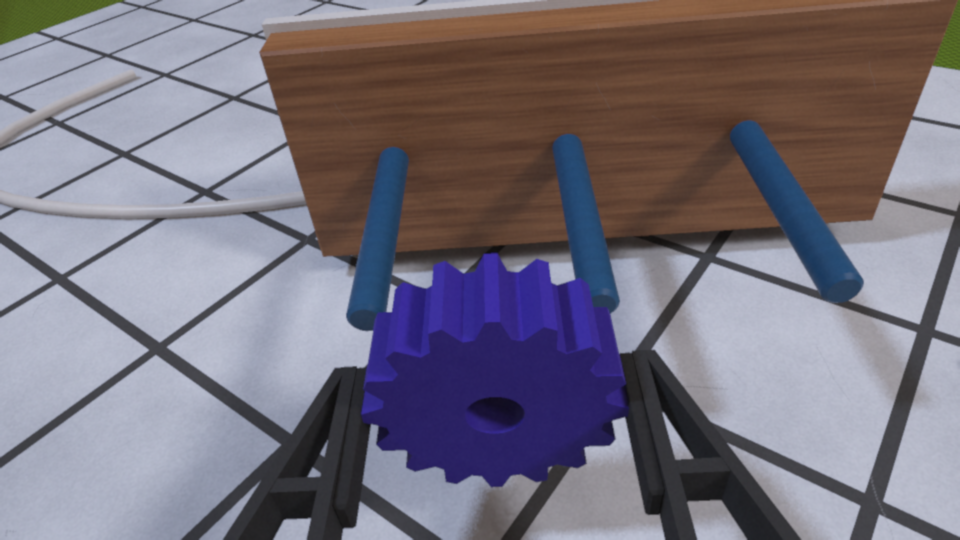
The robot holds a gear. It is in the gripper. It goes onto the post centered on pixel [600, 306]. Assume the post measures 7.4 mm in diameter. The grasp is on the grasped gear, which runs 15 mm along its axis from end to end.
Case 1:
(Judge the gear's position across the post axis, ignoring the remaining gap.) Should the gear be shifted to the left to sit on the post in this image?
No
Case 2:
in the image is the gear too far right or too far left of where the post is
too far left
